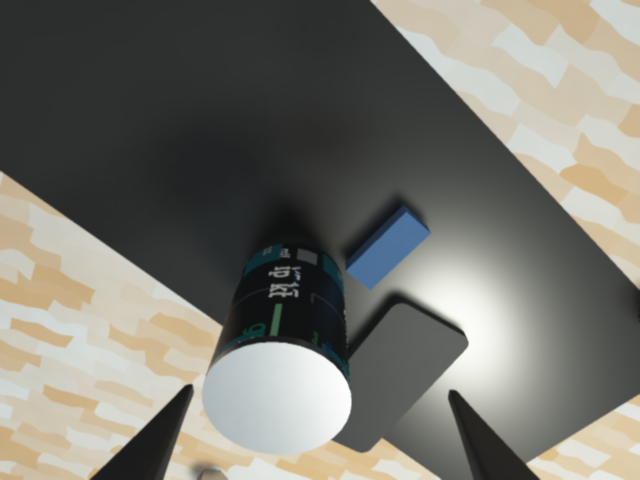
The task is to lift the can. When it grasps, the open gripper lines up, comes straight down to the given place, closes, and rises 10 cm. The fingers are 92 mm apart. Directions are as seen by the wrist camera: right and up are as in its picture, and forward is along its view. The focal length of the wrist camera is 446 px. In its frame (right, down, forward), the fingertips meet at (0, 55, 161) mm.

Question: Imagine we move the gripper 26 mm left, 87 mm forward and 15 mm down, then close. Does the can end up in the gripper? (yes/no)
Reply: yes
